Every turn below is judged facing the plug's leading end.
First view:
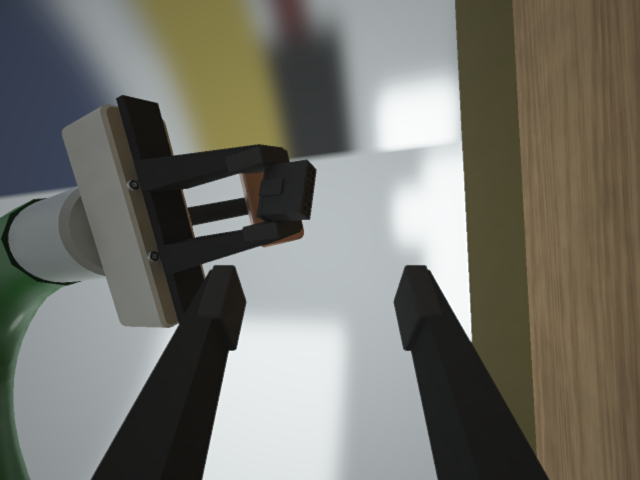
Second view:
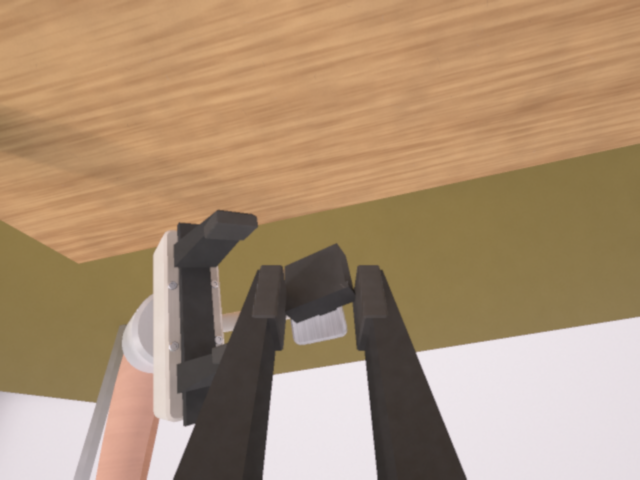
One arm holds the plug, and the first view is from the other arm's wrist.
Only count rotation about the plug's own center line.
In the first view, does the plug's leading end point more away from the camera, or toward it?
toward
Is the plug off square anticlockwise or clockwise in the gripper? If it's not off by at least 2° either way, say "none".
clockwise
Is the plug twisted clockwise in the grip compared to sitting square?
yes
